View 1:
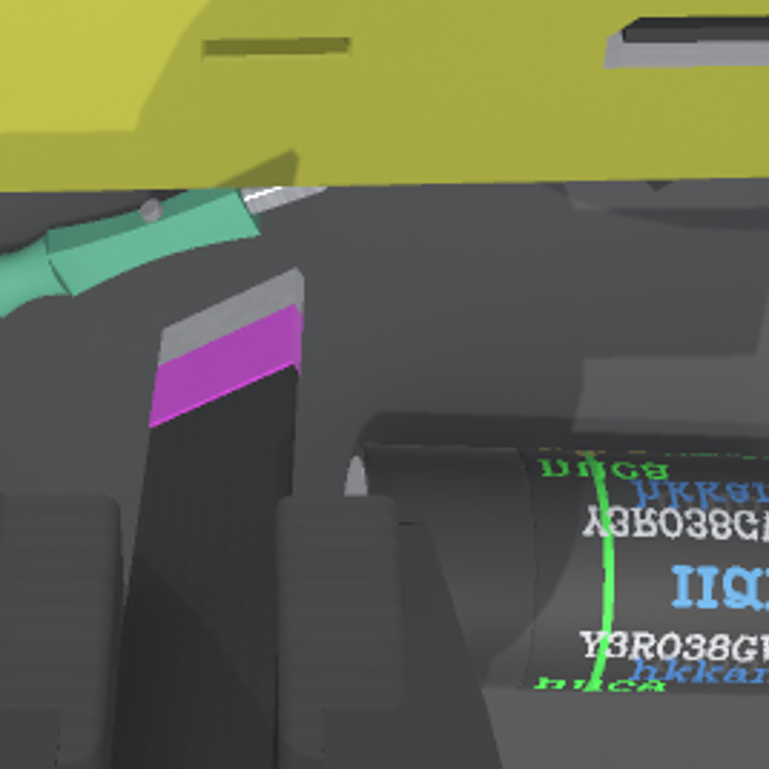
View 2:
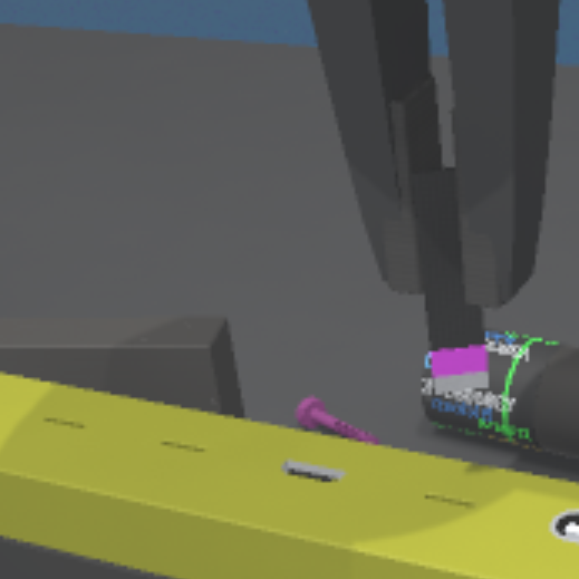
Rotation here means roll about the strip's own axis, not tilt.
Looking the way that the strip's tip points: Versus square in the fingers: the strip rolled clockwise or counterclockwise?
counterclockwise
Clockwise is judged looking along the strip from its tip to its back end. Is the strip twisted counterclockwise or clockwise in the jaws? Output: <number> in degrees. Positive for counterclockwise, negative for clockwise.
-31
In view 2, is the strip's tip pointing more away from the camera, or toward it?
away
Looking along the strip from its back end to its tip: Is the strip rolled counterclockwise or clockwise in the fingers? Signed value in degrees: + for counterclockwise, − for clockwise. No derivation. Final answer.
31
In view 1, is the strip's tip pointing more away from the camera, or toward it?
away
